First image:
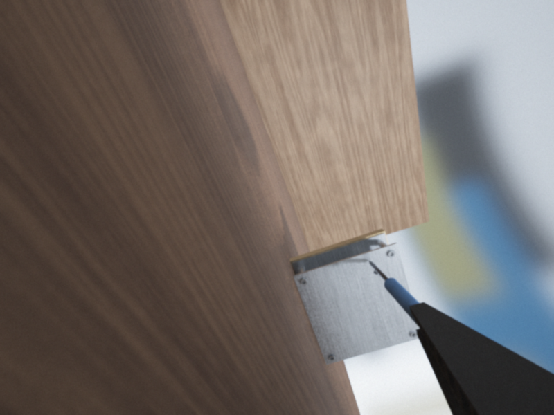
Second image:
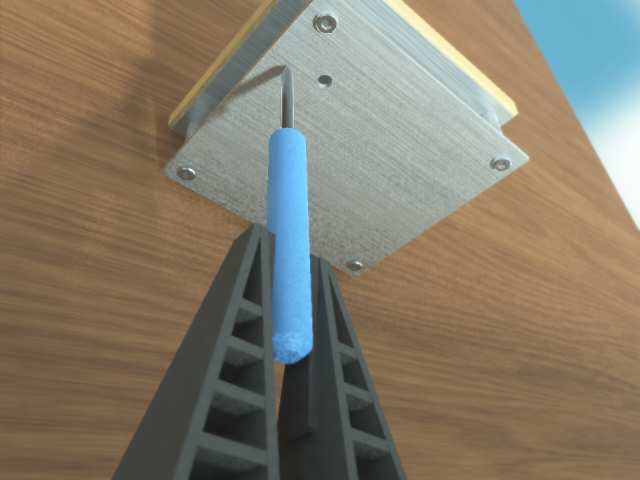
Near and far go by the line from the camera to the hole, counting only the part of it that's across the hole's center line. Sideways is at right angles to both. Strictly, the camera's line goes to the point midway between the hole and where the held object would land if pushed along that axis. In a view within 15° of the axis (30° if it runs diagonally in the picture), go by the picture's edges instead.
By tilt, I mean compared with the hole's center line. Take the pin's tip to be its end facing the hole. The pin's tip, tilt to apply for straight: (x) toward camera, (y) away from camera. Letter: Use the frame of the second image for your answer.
x
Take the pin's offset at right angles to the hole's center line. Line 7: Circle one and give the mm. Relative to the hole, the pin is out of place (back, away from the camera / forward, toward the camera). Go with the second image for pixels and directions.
Forward, toward the camera, 4.3 mm
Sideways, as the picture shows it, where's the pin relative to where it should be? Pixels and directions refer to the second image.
Too far left
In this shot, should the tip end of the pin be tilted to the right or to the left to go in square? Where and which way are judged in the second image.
It should be tilted to the right.
